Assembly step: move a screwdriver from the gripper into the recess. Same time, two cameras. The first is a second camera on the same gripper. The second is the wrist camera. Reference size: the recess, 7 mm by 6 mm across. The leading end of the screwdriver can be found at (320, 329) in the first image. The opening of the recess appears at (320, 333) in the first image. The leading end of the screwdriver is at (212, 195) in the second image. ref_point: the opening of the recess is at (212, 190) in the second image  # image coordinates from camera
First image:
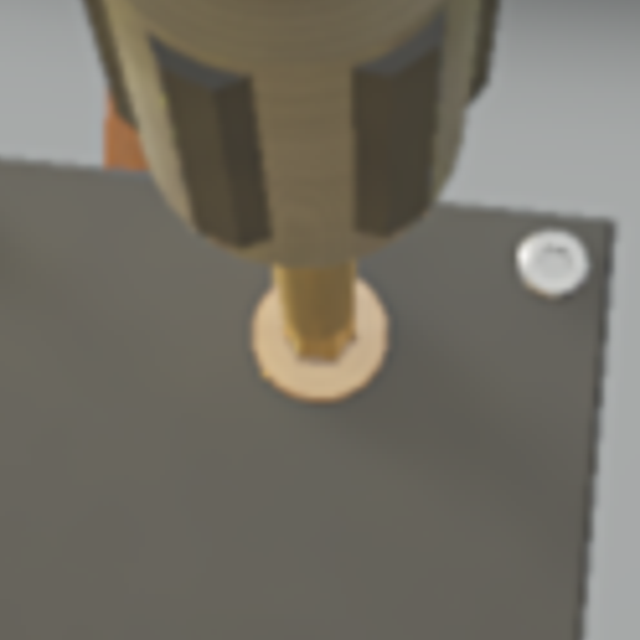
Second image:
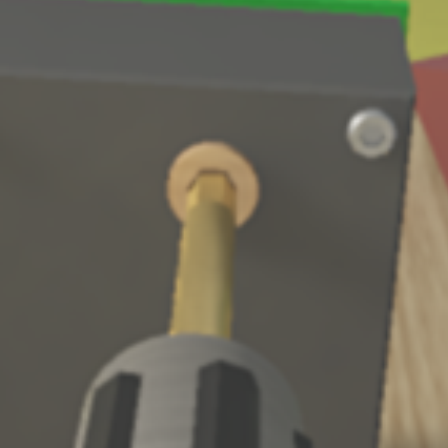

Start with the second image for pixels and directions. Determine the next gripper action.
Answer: Roll the screwdriver 3° clockwise, as seen from its back end. Then slide it straight in.
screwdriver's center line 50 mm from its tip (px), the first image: (307, 168)
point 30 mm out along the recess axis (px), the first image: (313, 245)
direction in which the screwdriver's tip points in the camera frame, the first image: [0.01, 0.32, 0.95]
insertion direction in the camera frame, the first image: [0.01, 0.32, 0.95]
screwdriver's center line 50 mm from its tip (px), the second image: (197, 370)
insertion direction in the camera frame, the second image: [0.00, -0.53, 0.85]
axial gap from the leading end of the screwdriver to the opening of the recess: 1 mm
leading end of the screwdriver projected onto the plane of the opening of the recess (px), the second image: (213, 191)
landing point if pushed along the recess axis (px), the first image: (320, 333)
